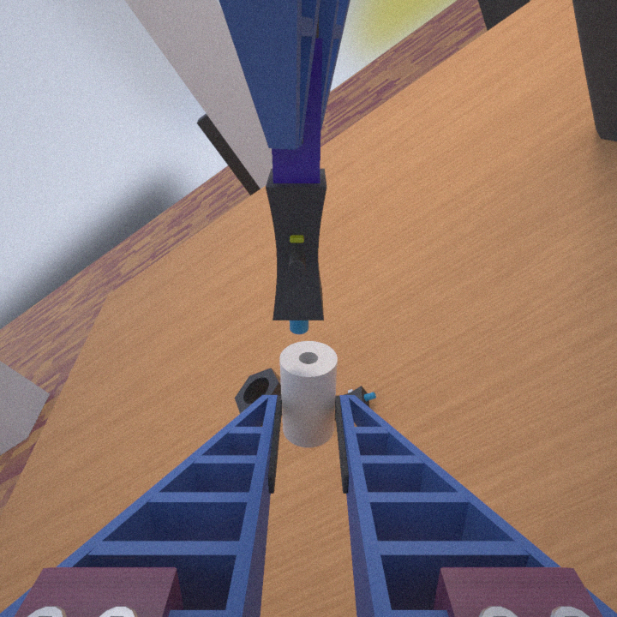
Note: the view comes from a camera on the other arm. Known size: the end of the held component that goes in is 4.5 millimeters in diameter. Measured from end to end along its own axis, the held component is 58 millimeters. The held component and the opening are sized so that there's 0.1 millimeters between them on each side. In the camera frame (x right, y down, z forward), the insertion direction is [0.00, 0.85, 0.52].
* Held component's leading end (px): (299, 329)
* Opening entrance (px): (308, 357)
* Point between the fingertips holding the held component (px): (297, 138)
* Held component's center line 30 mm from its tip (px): (297, 204)
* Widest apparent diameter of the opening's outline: 19 px
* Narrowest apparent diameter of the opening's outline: 12 px
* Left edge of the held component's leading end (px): (289, 329)
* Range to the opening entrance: 10.5 cm
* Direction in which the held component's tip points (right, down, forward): [0.00, 0.85, 0.52]
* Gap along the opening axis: 8.1 mm
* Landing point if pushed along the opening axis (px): (299, 356)
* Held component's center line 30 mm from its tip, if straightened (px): (297, 204)
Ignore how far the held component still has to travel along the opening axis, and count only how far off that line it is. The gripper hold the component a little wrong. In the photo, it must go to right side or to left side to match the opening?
Right side
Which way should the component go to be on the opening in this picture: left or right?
right
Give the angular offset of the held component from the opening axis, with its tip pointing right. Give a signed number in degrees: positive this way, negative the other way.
0
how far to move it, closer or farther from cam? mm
closer, 0.6 mm
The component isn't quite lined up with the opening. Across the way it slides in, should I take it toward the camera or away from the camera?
toward
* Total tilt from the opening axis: 0 deg
